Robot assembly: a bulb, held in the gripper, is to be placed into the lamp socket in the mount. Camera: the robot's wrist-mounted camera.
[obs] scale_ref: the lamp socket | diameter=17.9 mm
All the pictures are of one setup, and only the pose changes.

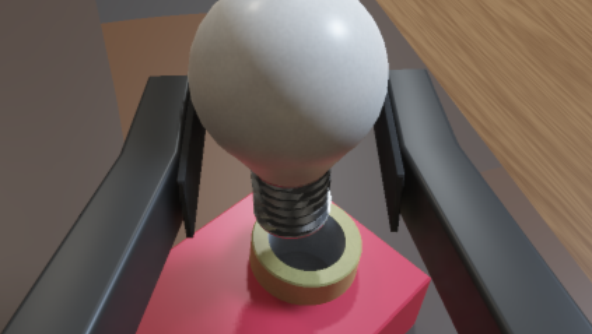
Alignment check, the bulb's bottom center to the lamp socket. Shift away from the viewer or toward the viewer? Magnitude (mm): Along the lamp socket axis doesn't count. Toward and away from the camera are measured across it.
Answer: 1.8 mm away

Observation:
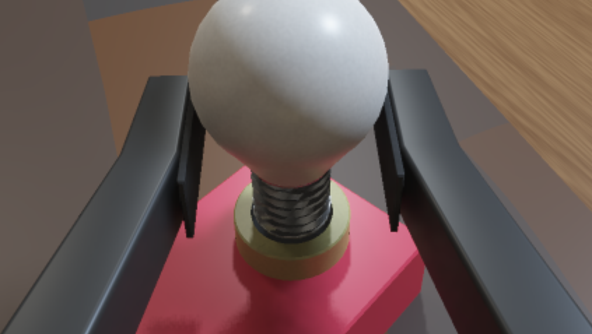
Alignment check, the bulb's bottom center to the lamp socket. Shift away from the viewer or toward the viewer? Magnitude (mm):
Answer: 0.0 mm

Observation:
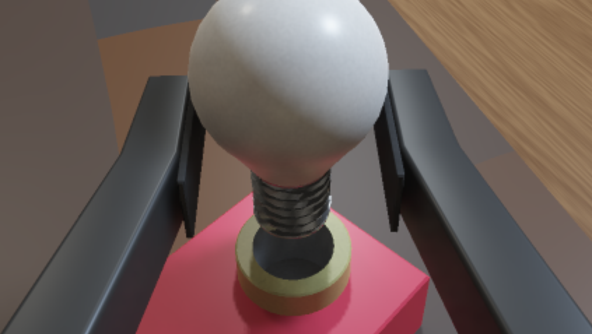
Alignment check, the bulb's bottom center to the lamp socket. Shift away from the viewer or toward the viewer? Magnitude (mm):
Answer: 4.2 mm toward

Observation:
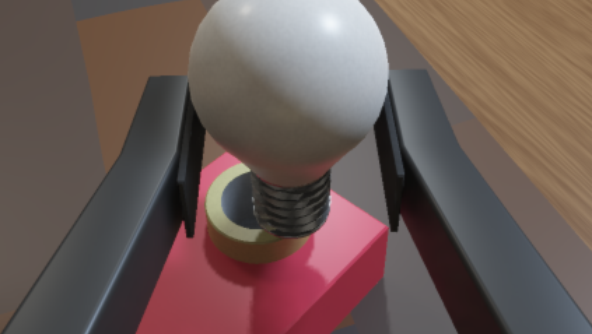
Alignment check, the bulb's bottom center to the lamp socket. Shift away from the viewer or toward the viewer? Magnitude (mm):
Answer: 8.7 mm away

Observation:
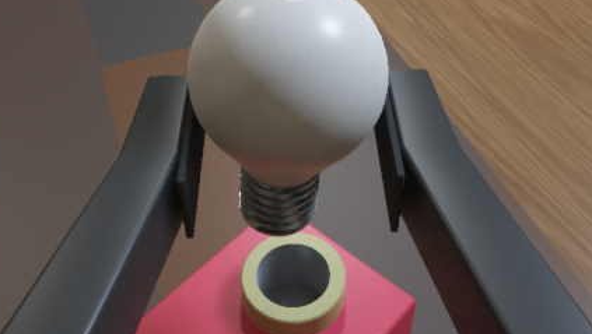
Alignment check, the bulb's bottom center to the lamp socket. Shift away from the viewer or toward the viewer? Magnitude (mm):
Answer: 0.1 mm away

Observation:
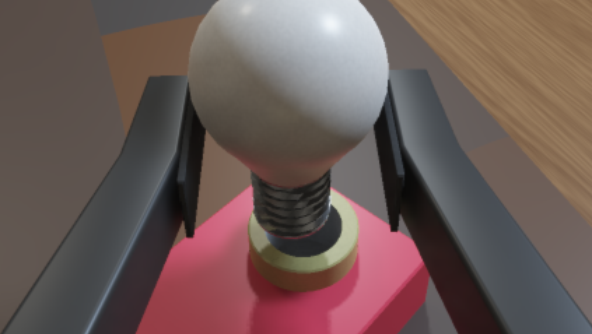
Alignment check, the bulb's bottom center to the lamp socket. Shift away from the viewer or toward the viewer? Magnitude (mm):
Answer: 3.1 mm away
